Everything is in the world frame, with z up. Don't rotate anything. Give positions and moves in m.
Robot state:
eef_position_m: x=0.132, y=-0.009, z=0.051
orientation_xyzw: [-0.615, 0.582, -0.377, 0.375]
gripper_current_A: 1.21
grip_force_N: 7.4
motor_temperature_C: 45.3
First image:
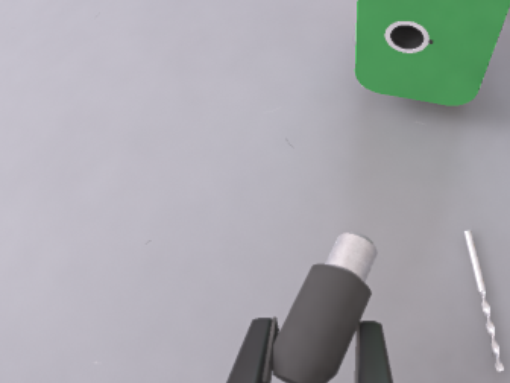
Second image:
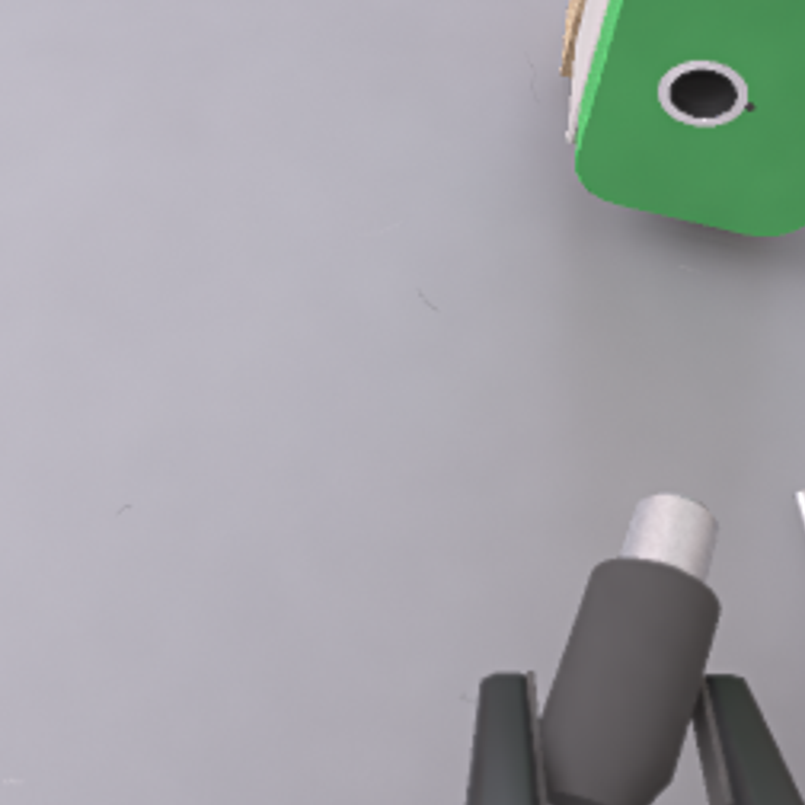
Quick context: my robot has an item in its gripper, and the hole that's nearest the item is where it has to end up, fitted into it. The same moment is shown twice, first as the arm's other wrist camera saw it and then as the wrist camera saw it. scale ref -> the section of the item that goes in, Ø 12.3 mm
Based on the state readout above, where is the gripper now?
x=0.132, y=-0.009, z=0.051

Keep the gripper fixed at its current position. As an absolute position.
x=0.132, y=-0.009, z=0.051
